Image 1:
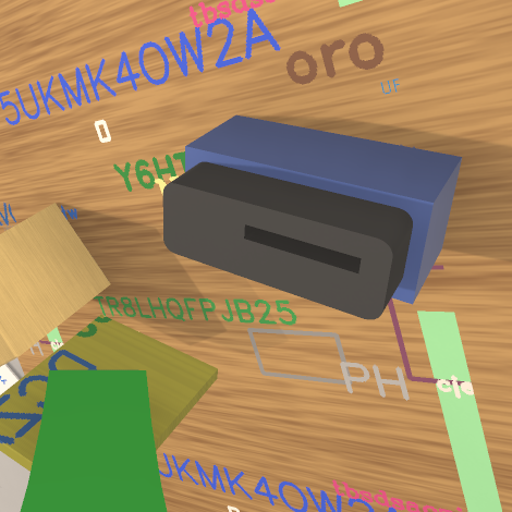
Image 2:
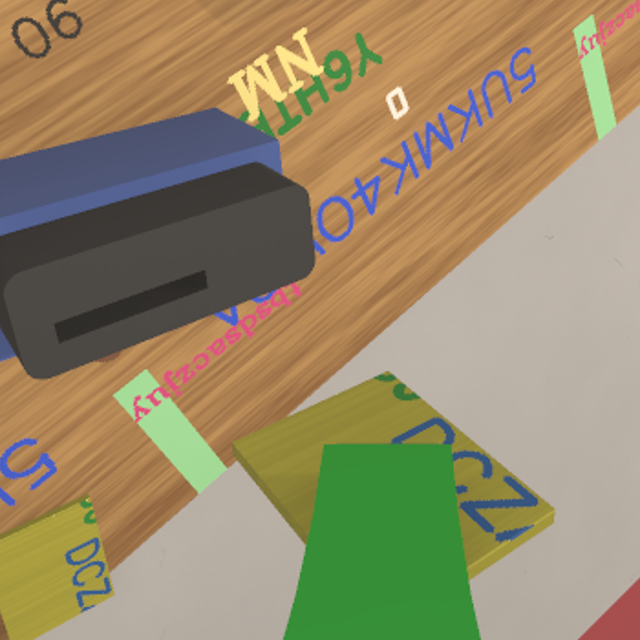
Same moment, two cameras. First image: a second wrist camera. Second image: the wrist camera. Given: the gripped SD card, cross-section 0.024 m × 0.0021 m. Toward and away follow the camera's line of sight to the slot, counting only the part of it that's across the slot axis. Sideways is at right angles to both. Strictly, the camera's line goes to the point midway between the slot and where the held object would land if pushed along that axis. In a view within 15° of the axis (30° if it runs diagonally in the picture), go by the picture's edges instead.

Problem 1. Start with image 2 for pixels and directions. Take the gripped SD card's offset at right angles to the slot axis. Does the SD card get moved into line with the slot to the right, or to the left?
left
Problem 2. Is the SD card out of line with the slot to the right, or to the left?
right
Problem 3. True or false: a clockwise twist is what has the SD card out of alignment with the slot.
True
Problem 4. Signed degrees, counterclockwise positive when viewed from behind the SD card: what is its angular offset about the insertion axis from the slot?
-2
